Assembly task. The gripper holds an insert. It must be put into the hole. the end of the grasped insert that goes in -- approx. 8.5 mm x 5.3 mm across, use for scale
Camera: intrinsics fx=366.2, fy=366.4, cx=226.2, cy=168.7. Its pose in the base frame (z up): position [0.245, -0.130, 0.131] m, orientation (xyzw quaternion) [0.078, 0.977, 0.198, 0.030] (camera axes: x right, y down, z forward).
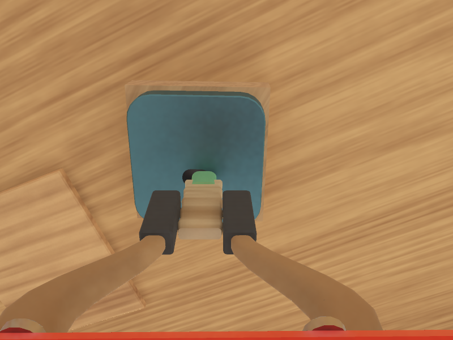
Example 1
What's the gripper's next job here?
Tilt the insert's rear end 3° left, pivoting on its tip. Move the insert 2.7 mm left and 1.1 mm away from the camera. Then guide it straight in.

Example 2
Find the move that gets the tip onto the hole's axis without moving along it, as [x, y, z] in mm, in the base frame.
[2.9, -0.1, 0.0]

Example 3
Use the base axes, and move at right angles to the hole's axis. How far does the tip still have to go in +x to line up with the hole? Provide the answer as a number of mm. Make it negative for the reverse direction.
+2.9

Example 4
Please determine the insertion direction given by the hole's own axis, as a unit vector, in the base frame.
[0.00, 0.00, -1.00]

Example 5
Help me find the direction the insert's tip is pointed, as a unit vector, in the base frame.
[0.04, -0.05, -1.00]

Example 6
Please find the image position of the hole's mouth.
[196, 178]

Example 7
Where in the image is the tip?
[204, 177]

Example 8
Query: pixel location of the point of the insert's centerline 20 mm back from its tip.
[201, 208]

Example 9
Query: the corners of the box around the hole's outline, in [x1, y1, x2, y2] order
[182, 169, 210, 186]

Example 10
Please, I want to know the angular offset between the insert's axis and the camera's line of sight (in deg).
27

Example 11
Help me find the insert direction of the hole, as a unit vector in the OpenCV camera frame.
[0.03, -0.39, 0.92]

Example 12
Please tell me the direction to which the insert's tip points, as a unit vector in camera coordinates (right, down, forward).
[-0.02, -0.43, 0.90]

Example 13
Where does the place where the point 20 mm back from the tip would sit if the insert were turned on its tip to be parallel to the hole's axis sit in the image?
[198, 206]

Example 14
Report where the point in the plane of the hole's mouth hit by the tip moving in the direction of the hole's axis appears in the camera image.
[204, 177]
